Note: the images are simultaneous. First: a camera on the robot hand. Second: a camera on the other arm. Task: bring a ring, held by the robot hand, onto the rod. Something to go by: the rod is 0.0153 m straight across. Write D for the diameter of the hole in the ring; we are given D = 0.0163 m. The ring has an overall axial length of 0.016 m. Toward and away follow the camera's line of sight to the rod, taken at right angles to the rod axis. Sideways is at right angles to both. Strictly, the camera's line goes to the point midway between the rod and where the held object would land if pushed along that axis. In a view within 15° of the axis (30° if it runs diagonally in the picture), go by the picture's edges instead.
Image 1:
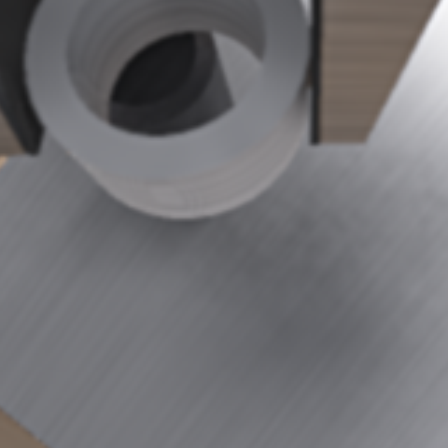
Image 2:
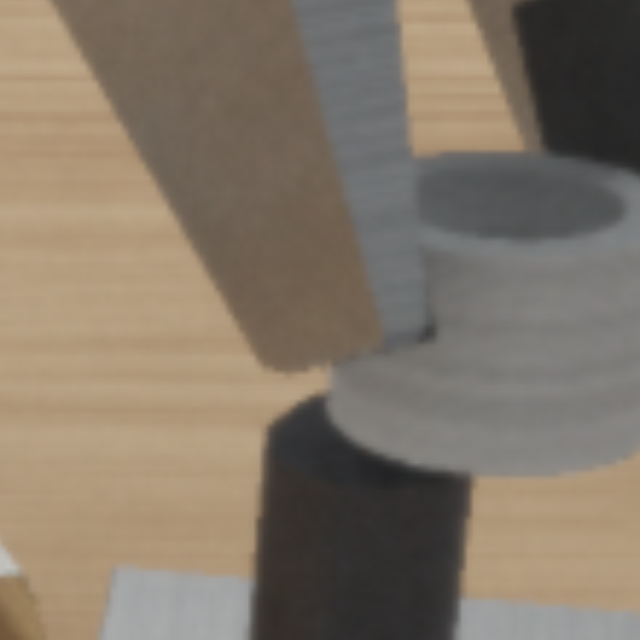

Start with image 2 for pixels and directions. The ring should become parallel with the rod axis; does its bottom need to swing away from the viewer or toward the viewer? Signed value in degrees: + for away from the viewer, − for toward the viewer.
2
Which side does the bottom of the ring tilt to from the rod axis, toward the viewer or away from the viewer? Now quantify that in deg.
toward, 2 deg
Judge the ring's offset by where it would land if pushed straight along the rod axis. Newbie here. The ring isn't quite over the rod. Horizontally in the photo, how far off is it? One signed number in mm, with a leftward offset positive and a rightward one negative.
-8 mm
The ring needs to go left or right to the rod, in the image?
Left
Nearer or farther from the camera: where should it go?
farther
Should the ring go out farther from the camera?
Yes
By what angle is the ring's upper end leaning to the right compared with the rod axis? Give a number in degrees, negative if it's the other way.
-1
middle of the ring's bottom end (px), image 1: (189, 104)
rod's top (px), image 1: (139, 52)
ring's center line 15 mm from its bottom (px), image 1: (166, 48)
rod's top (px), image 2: (372, 420)
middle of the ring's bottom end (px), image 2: (491, 416)
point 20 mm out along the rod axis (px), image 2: (396, 162)
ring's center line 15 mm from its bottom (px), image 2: (507, 218)
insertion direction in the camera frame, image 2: [0.00, 0.89, 0.45]
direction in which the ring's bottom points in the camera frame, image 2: [0.02, 0.91, 0.41]
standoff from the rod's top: 2 mm
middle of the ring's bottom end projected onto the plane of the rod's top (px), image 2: (488, 440)
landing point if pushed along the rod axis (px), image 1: (191, 109)
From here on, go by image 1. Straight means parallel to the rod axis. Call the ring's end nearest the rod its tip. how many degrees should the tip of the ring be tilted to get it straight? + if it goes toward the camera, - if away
-2°
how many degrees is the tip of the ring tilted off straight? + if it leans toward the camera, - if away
+2°
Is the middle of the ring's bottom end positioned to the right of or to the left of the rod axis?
right
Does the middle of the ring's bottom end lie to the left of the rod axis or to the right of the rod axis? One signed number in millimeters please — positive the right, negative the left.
2
